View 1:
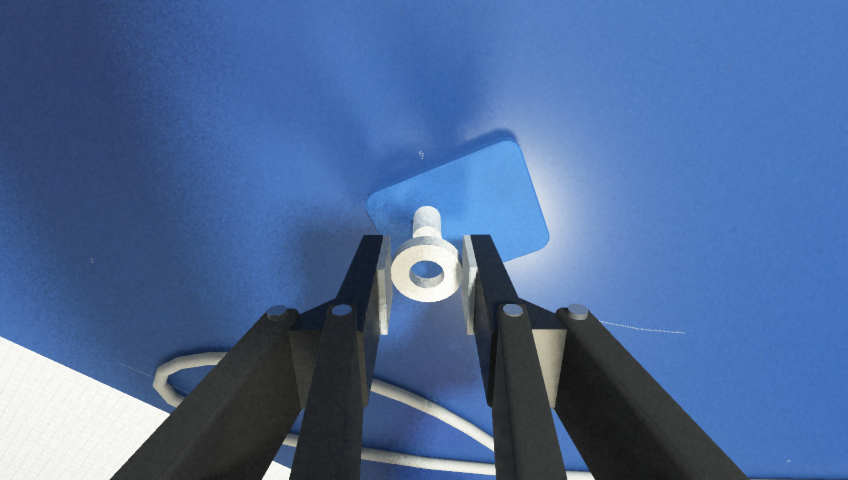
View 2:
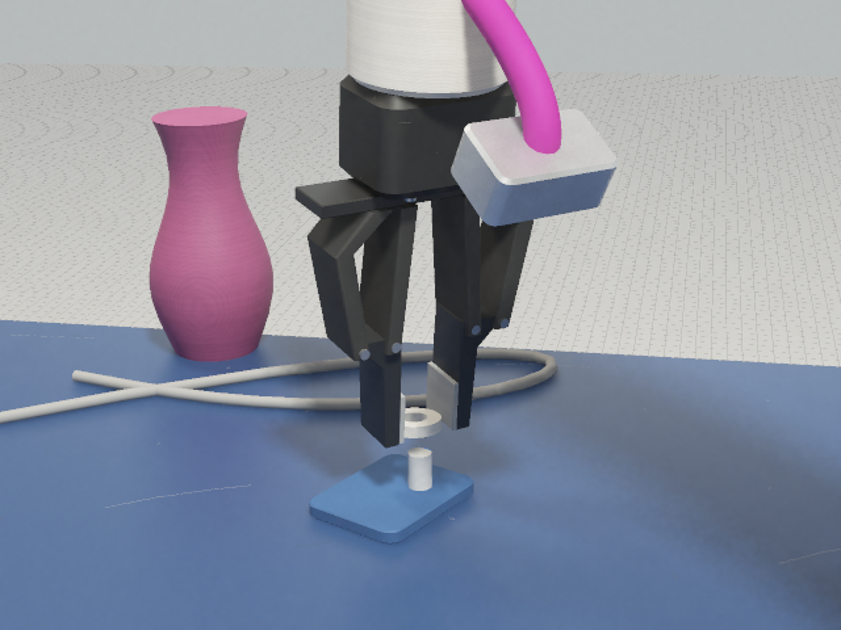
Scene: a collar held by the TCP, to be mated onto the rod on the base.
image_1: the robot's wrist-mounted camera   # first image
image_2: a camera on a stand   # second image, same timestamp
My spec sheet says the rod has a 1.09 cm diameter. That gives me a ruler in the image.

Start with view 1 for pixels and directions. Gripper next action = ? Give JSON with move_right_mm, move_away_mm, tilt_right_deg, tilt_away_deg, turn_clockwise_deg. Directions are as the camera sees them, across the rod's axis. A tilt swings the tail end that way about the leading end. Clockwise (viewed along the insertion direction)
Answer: {"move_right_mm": 0.0, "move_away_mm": -4.7, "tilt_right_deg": 2, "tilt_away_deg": -3, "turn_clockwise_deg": 0}
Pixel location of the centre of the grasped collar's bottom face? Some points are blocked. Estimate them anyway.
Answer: (427, 264)
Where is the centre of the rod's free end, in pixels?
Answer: (427, 239)
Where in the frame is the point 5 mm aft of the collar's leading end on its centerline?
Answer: (426, 273)
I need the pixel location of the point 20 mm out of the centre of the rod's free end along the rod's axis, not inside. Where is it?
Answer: (427, 270)
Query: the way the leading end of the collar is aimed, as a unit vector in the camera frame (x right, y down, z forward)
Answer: [0.05, -0.55, 0.83]
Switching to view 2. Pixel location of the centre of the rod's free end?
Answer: (419, 452)
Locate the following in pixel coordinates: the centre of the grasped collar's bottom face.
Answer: (414, 428)
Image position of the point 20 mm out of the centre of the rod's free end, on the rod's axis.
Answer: (418, 412)
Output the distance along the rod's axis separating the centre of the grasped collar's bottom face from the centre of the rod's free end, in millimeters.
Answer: 9.9
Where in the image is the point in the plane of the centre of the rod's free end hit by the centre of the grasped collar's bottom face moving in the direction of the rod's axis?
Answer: (414, 448)
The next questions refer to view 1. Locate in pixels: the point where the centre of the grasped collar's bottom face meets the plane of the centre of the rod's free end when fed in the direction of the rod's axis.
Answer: (427, 250)
